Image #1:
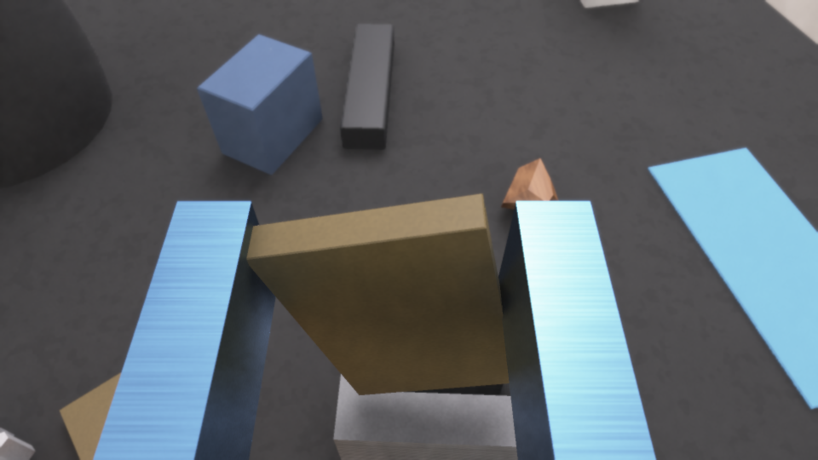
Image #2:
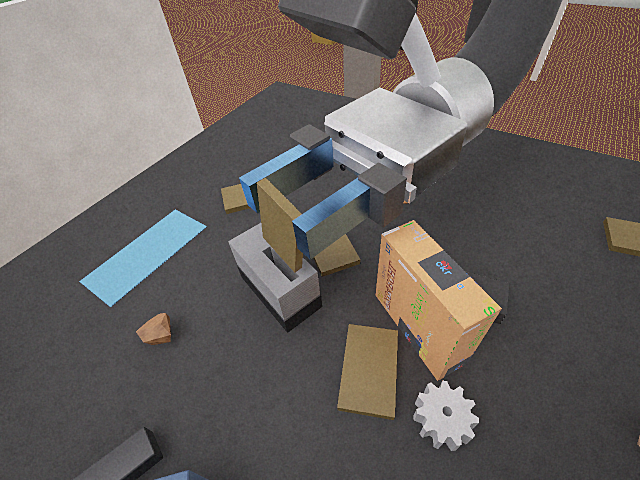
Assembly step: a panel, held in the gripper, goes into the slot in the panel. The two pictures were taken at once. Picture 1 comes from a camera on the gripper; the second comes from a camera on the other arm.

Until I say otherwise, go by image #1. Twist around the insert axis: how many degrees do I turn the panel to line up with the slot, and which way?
2°, clockwise
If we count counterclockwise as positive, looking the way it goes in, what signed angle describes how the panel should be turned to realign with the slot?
-2°
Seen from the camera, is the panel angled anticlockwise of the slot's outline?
Yes
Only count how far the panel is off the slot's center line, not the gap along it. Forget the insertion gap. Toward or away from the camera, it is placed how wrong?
Too much toward the camera
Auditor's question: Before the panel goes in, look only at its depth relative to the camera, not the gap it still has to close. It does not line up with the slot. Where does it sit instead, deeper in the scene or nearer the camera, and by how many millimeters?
Nearer the camera, 3 mm
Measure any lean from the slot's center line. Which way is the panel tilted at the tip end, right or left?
Right
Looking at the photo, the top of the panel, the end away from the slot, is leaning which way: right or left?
left
